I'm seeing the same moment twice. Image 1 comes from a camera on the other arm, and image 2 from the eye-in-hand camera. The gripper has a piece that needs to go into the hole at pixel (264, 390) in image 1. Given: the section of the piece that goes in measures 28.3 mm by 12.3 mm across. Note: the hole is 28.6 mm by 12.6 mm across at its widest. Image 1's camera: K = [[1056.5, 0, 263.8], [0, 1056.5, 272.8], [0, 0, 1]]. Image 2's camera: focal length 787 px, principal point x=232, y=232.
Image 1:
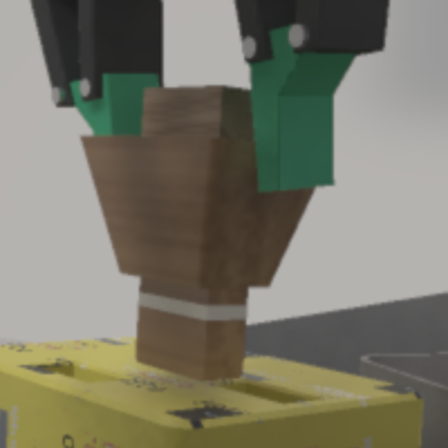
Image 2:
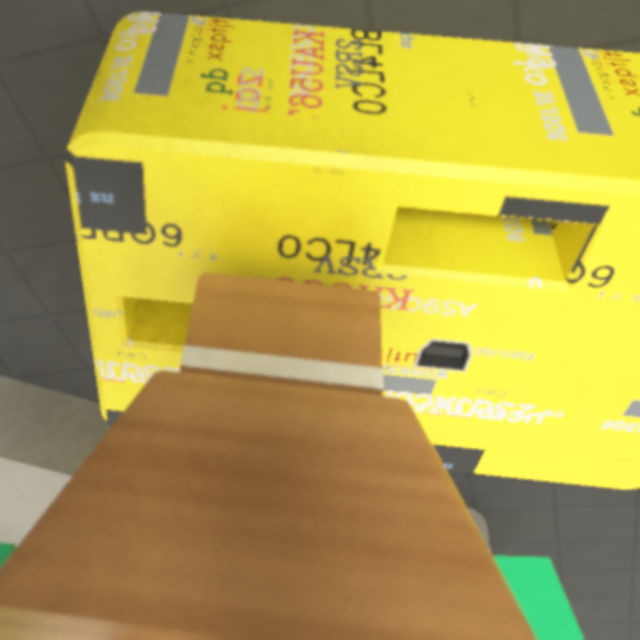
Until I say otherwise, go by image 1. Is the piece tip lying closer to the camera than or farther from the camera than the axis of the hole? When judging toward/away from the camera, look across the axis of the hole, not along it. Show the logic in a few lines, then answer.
Image 1: leading end at x=187, y=370, hole at x=264, y=390
Image 2: leading end at x=286, y=305, hole at x=203, y=330
Let g be the gap along the axis, d the offset away from image 1's camera, and s the offset to the right in image 1
s ≈ -19.4 mm
In image 1 it looks 4.1 mm out along the axis: 0.98 g + 0.18 d + 0.01 s = 4.1
In image 2 it looks 12.6 mm across the axis (right is positive): 0.82 d - 0.57 s = 12.6
Solving: g = 4.0 mm, d = 1.9 mm
Final answer: farther
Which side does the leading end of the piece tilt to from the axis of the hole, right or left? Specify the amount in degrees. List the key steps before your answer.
Leading end at x=187, y=370
50 mm back along its center line: x=200, y=169
If it were straight, that would be at x=196, y=169
The difference has a component of 4.3 px right
At about 4.07 px/mm, that's 4.3 / 4.07 = 1.1 mm
Its tail end leans asin(1.1 / 50) = 1° that way, so its leading end points left
Final answer: 1 degree left
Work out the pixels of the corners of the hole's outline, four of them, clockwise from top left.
x=208, y=383, x=246, y=379, x=322, y=398, x=284, y=403
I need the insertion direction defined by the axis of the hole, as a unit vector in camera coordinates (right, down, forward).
[-0.05, 1.00, 0.07]
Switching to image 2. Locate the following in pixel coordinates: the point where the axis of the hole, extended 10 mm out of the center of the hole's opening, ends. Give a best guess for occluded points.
x=195, y=377
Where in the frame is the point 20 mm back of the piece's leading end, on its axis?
x=276, y=412
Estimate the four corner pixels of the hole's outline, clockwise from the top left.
x=121, y=299, x=286, y=316, x=280, y=360, x=125, y=344
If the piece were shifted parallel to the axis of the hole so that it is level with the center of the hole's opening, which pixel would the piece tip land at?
x=287, y=287
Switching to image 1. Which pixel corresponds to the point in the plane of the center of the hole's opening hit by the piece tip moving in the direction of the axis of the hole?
x=186, y=385
